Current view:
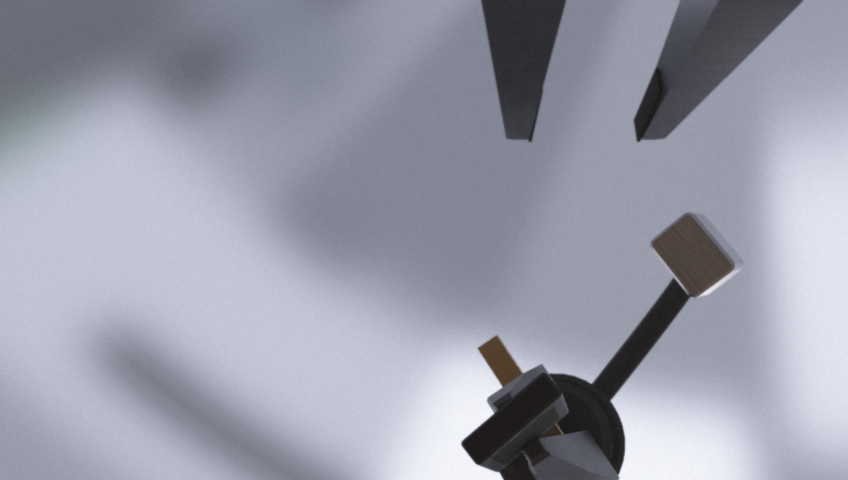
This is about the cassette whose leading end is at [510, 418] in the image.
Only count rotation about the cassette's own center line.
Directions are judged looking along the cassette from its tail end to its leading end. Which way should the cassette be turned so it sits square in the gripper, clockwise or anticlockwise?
anticlockwise
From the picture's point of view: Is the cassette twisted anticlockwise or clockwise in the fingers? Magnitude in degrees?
anticlockwise, 7 deg
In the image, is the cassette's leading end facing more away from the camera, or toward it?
toward
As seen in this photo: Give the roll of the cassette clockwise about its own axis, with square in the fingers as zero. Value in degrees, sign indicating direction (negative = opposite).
-7
